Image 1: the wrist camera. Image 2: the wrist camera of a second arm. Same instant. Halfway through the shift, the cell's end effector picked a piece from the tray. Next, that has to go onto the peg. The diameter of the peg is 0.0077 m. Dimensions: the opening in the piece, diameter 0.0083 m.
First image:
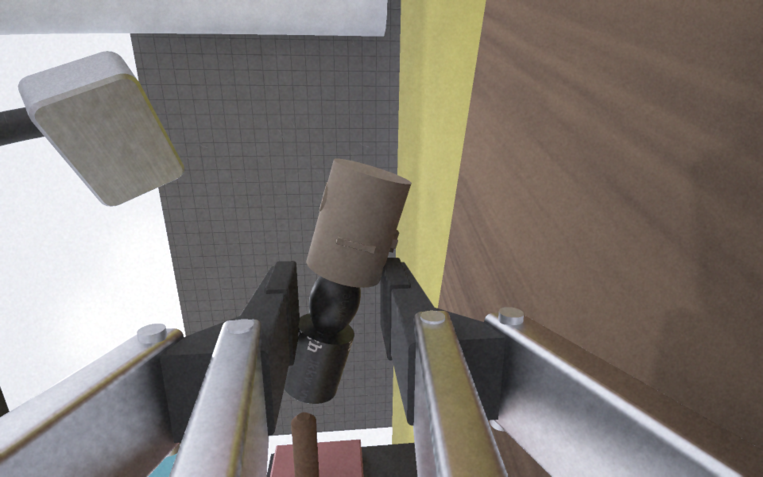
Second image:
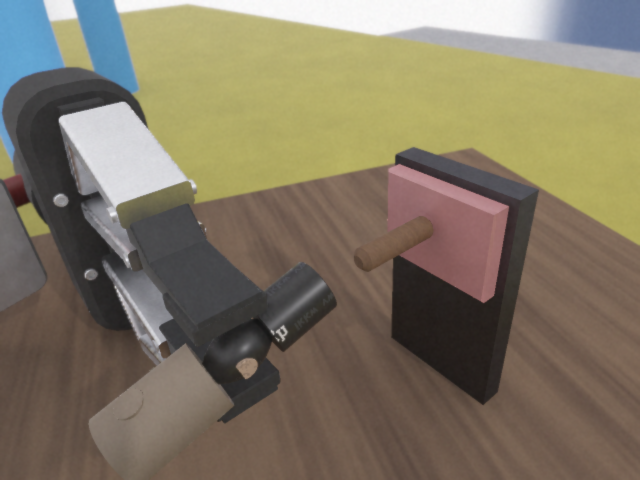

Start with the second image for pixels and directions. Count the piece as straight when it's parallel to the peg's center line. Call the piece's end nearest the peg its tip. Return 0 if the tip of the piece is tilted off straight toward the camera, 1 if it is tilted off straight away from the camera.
0
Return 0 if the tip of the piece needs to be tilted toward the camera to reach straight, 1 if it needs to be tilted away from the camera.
1
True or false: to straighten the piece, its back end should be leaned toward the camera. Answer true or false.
true
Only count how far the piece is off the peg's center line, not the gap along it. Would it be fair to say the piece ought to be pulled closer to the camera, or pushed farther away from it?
pulled
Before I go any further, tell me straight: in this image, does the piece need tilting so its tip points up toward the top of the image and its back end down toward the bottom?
No
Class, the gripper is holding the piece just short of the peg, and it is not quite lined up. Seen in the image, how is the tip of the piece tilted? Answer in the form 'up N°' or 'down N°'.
up 11.1°
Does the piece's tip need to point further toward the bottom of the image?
Yes
